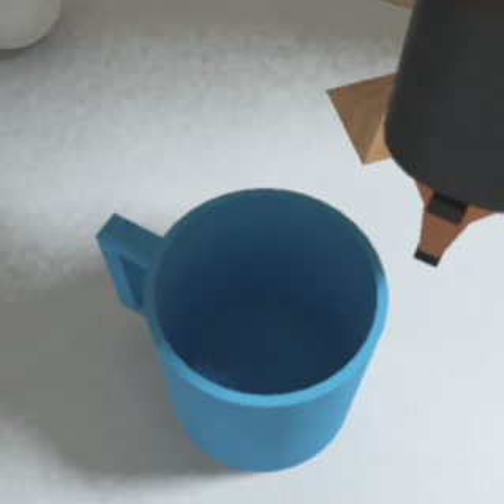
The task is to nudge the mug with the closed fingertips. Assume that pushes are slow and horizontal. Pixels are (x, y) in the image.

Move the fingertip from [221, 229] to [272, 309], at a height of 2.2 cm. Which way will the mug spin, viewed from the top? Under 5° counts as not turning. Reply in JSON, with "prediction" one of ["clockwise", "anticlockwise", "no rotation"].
{"prediction": "clockwise"}
